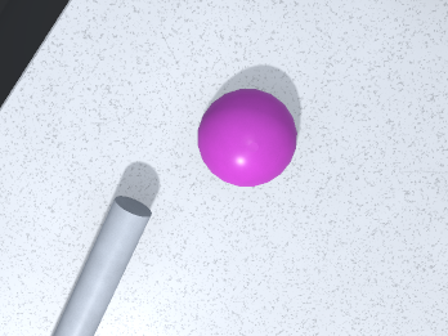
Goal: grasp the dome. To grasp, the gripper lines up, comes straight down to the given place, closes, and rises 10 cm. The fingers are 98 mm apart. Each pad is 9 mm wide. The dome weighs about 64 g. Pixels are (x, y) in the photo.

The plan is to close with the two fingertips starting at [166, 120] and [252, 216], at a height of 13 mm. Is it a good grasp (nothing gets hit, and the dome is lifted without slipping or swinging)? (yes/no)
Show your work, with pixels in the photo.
Way in: clear.
The fingers overlap it by 8 mm from their tips.
They only catch its edge, so the first finger pushes it aside.
Answer: no
